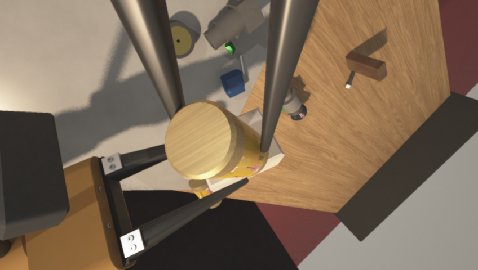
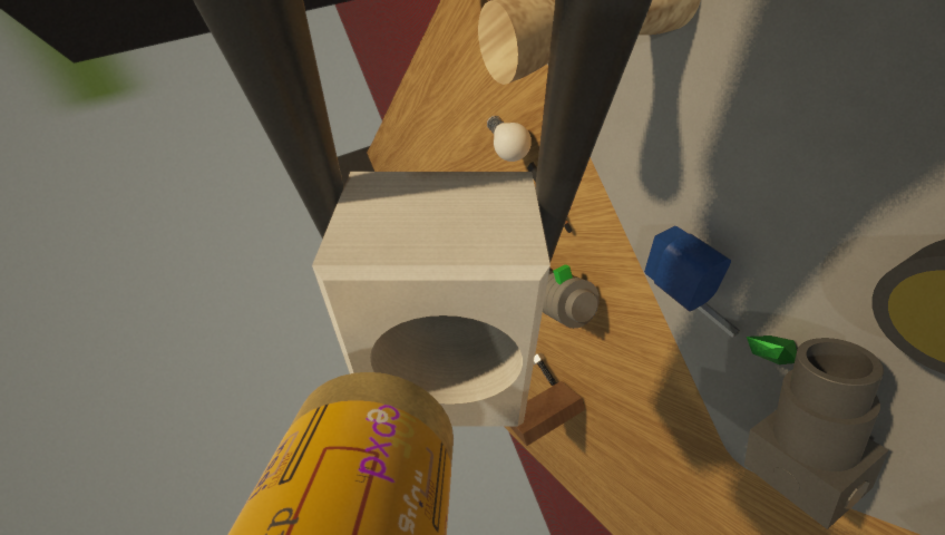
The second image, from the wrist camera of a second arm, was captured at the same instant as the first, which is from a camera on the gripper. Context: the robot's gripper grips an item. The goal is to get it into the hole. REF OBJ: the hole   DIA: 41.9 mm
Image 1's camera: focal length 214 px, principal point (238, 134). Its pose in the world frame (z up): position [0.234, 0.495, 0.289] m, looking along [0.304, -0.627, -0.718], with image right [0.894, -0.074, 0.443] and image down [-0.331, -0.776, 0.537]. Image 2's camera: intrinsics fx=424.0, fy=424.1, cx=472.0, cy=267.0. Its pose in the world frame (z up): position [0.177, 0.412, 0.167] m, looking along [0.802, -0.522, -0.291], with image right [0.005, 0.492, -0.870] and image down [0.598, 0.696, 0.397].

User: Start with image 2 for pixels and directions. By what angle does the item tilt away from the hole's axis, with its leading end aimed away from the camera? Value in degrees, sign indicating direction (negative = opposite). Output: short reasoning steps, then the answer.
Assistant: If it were straight, the item would be seen about 65° from end-on
It's seen about 45° from end-on
Its tail end leans 65 - 45 = 20° towards the camera, so its leading end points away from the camera
Answer: 20

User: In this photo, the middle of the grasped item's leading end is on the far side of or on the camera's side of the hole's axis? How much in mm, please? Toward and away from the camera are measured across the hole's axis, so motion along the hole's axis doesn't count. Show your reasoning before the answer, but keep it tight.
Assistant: Image 2: leading end at (377, 431), hole at (446, 365)
Image 1: leading end at (245, 152), hole at (233, 143)
Let g be the gap along the axis, d the offset away from image 2's camera, and s the offset to the right in image 2
s ≈ -16.2 mm
In image 2 it looks 17.0 mm out along the axis: 0.83 g + 0.56 d + 0.05 s = 17.0
In image 1 it looks 9.0 mm across the axis (right is positive): 0.99 d - 0.16 s = 9.0
Solving: g = 17.1 mm, d = 6.5 mm
Answer: far side, 6.5 mm

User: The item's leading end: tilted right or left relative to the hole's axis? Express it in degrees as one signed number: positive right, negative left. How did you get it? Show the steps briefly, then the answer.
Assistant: Leading end at (377, 431)
20 mm back along its center line: (356, 501)
If it were straight, that would be at (362, 519)
The difference has a component of 6.7 px left
At about 4.74 px/mm, that's 6.7 / 4.74 = 1.4 mm
Its tail end leans asin(1.4 / 20) = 4° that way, so its leading end points right
Answer: 4

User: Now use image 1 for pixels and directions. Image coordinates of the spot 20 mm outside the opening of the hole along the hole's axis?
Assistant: (232, 135)

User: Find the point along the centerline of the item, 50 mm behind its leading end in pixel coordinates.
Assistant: (221, 145)

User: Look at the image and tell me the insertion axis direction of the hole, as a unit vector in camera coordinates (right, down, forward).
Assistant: [0.01, 0.34, 0.94]

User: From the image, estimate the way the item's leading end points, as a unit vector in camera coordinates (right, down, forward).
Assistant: [0.32, 0.17, 0.93]

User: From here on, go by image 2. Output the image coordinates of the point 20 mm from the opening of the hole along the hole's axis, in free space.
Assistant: (443, 435)

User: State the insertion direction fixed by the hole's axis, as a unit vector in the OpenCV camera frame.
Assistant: [0.00, -0.68, 0.73]

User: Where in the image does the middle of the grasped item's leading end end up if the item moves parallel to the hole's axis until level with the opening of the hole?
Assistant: (387, 373)

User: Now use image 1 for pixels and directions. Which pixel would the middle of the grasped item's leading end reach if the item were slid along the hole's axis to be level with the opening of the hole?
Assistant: (245, 158)

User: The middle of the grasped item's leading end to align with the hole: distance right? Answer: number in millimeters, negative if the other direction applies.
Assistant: -10.2

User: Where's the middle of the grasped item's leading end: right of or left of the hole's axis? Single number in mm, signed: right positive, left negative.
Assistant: 10.2
